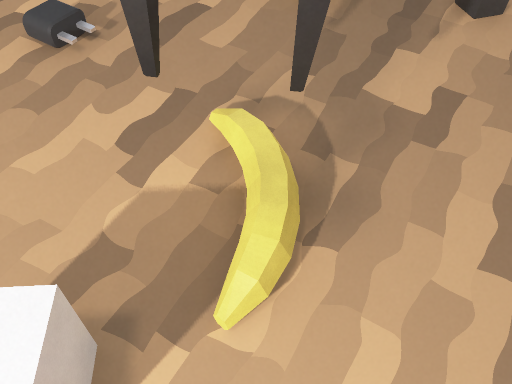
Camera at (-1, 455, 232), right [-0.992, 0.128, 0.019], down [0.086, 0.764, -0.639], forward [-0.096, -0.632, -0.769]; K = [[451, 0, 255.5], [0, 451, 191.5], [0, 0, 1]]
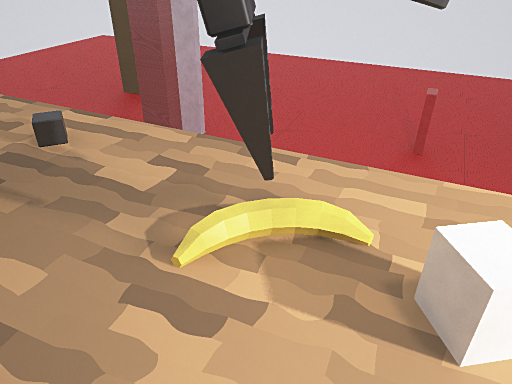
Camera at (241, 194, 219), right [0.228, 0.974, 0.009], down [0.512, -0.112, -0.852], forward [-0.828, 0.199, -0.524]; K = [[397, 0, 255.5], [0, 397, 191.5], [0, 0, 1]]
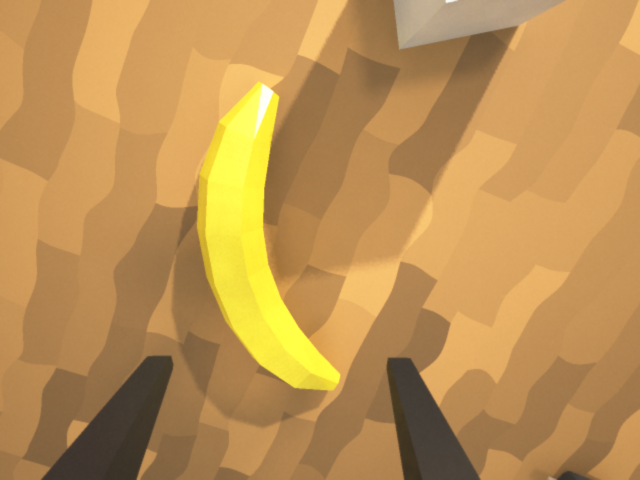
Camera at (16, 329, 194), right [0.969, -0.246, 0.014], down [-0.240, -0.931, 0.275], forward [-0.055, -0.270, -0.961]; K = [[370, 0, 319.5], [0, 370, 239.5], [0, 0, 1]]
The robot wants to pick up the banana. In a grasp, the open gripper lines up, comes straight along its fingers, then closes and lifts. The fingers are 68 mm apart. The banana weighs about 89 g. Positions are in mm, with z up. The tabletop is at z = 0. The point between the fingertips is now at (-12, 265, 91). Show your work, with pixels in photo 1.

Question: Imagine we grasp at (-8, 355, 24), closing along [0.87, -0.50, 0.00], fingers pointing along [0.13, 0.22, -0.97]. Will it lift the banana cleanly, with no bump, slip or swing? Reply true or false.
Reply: Open fingertips: (176, 281) and (301, 332)
Their height above the table: 24 mm
Way in: clear.
Between the pads: nothing. They close 11 mm short of it.
Answer: false
